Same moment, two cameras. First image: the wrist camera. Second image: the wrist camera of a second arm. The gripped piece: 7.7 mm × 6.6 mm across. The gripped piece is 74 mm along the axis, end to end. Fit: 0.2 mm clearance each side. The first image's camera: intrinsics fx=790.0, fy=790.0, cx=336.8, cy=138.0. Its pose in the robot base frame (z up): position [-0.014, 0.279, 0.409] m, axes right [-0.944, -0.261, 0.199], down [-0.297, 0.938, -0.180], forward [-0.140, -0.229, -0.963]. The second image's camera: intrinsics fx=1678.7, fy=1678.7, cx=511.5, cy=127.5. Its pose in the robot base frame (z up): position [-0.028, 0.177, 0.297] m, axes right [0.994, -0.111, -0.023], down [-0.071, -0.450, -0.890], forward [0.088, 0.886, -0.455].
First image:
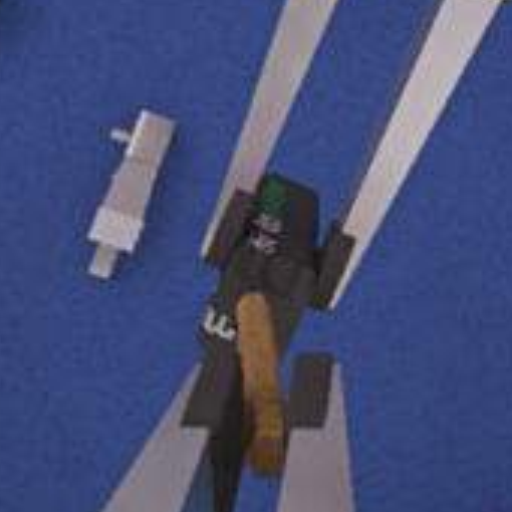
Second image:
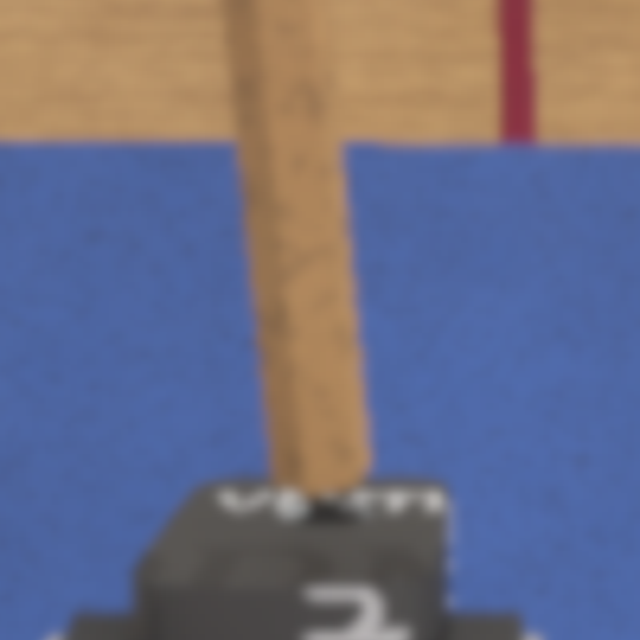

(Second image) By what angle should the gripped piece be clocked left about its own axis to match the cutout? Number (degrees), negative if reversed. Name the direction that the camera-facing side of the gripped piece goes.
19

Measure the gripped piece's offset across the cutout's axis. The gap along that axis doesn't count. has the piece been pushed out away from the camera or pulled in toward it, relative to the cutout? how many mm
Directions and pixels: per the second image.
pulled in toward the camera, 6 mm

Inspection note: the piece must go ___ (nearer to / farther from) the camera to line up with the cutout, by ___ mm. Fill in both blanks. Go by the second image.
Farther from, 6 mm

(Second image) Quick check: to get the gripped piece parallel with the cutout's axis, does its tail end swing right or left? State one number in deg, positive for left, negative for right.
-5

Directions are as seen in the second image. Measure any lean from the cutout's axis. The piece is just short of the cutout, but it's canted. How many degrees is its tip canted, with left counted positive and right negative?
-5°

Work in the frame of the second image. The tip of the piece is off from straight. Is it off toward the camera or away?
away

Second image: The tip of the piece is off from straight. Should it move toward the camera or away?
toward
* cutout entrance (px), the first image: [245, 322]
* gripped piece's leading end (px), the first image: [252, 306]
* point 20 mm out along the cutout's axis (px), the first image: [235, 361]
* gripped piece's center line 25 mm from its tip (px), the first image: [256, 342]
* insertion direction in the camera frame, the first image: [-0.01, -0.21, 0.98]
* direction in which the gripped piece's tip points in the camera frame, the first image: [-0.14, -0.09, 0.99]
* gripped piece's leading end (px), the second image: [322, 479]
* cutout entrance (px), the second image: [327, 511]
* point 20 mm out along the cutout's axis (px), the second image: [326, 261]
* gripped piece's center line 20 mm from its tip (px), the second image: [297, 224]
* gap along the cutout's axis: 4 mm
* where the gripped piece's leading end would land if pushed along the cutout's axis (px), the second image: [322, 533]
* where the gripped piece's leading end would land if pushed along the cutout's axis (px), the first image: [254, 299]
